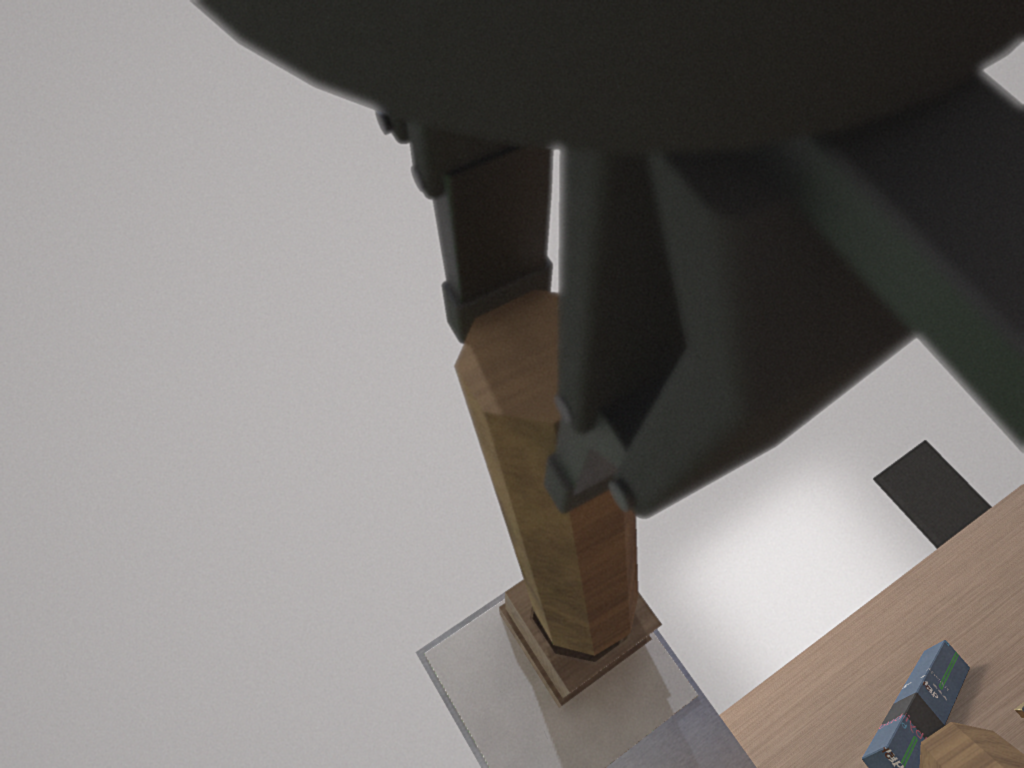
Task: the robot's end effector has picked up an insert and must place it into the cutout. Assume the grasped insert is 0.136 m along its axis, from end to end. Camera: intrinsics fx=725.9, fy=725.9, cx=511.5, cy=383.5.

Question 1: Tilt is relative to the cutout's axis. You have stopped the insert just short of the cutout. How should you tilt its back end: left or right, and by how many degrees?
Right, 9°
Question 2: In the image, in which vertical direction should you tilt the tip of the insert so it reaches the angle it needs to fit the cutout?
Up
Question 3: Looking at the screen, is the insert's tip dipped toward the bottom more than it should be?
Yes
